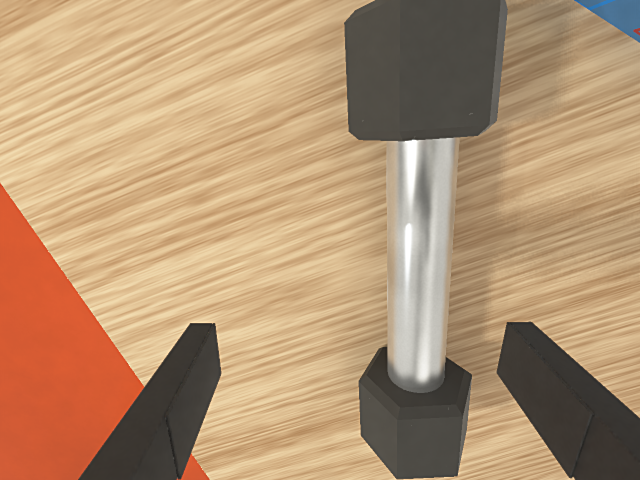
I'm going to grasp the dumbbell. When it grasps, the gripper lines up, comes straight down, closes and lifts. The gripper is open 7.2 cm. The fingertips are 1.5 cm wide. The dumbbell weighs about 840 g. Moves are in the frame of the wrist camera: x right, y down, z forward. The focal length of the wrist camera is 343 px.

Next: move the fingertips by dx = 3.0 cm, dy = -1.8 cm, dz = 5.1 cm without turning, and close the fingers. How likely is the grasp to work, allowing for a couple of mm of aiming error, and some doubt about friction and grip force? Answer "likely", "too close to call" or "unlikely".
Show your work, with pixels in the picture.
Open fingertips: [329, 263] and [507, 263]
Their height above the table: 1.7 cm
Way in: clear.
The fingers overlap it by 1.7 cm from their tips.
Width at the pads: 2.4 cm
Once gripped, the pads press on it head-on.
Weight: about 840 g
Center of mass: [418, 268], 0.1 cm horizontally from the middle of where it's gripped
The pads can hold that.
Answer: likely

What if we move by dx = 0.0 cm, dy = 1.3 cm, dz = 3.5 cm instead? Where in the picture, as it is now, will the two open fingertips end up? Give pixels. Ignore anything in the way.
[247, 355] and [449, 354]

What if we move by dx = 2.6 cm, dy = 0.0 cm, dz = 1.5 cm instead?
[319, 333] and [562, 332]

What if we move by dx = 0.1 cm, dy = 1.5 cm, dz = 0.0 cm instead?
[220, 406] and [503, 405]

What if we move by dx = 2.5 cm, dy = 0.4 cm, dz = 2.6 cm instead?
[316, 335] and [534, 334]
